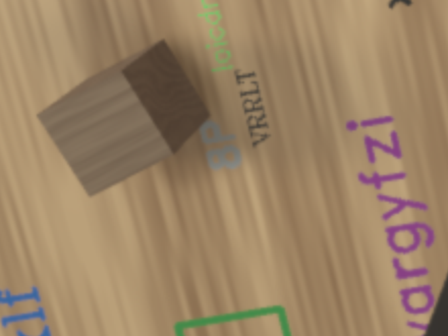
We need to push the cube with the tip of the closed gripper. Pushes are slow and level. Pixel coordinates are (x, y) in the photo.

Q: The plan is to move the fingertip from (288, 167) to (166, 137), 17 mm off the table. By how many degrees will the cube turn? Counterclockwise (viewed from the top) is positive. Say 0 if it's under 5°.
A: 0
